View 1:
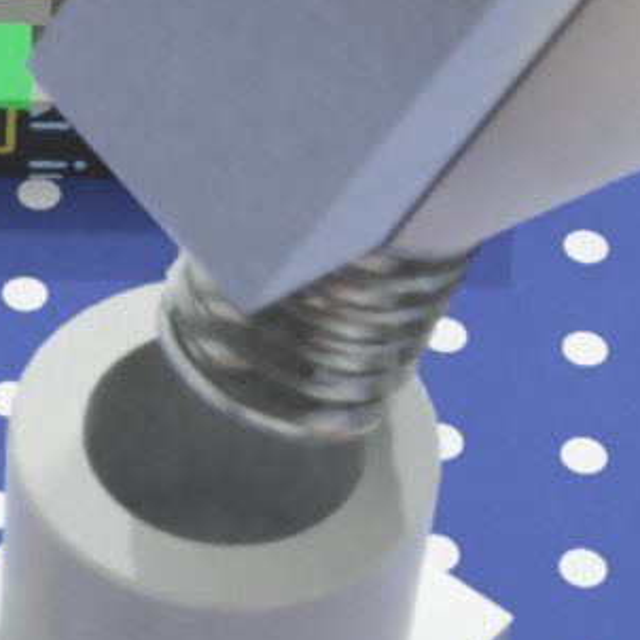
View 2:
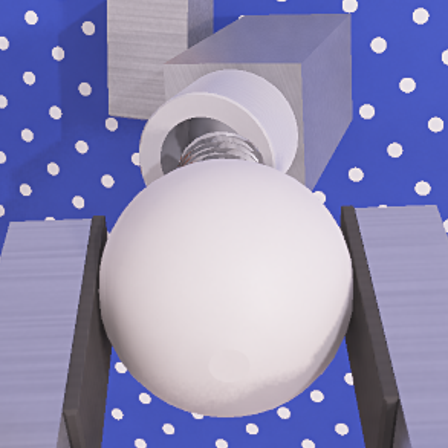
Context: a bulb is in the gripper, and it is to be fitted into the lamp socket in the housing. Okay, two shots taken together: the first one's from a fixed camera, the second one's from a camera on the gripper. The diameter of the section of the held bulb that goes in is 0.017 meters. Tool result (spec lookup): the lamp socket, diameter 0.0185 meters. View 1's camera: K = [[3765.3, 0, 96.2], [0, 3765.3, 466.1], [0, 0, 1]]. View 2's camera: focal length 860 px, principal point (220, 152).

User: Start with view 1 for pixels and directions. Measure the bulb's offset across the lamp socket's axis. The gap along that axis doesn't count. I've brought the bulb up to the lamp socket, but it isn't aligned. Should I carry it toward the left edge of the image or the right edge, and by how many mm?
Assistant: The left edge, 2.5 mm
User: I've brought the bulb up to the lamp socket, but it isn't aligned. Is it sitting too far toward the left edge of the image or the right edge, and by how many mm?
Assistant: The right edge, 2.5 mm
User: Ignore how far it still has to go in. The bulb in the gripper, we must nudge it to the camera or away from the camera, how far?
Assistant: To the camera, 3.6 mm.
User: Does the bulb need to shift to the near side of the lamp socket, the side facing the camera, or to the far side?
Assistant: near
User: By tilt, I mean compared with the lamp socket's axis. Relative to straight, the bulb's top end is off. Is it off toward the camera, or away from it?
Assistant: away
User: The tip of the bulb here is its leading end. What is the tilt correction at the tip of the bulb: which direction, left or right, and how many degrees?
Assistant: Right, 16°
